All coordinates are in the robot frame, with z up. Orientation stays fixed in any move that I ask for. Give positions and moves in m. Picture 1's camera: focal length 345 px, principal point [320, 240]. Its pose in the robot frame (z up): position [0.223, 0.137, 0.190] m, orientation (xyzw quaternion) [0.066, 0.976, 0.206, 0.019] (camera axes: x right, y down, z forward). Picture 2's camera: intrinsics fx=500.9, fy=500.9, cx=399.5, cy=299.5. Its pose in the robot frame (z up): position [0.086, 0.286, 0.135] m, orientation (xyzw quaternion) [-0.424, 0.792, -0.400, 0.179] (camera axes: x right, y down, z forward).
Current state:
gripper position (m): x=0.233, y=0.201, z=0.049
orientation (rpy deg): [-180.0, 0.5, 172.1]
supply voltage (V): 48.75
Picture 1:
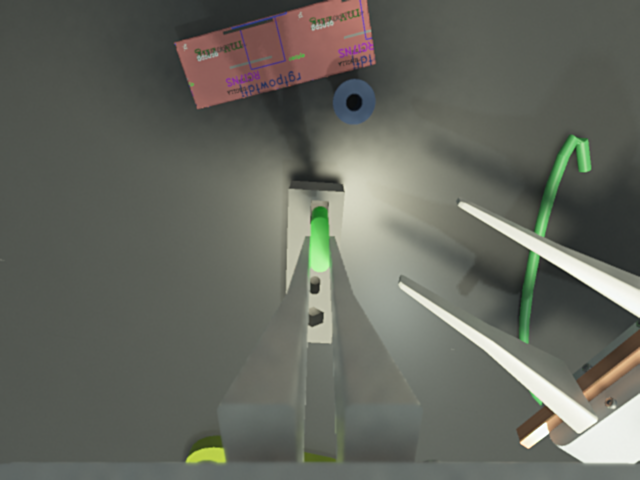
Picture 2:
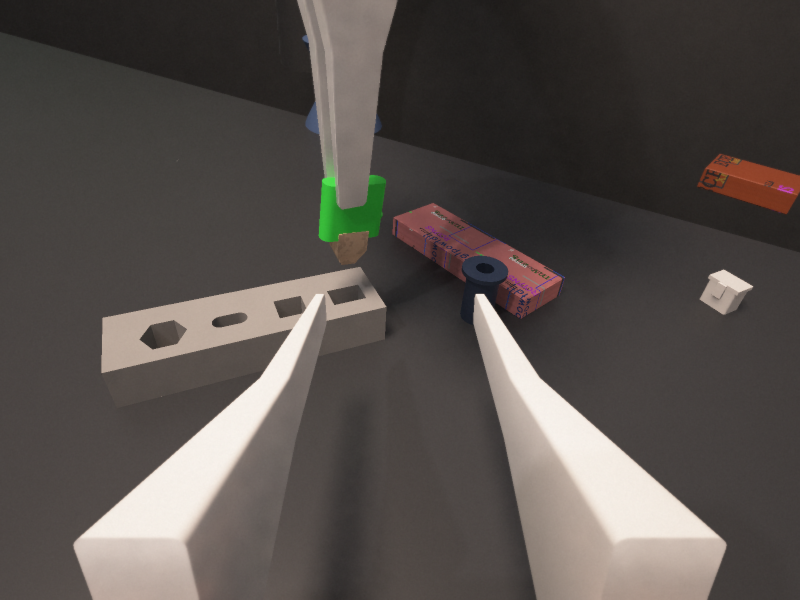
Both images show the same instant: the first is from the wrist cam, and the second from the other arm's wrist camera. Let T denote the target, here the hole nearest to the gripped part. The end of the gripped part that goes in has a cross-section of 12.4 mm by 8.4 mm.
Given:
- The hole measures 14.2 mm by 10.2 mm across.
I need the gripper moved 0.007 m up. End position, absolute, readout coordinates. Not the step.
x=0.233, y=0.201, z=0.056

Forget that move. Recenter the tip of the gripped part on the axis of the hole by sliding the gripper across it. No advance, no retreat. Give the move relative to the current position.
x=0.001, y=0.000, z=0.000

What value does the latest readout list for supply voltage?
48.75 V
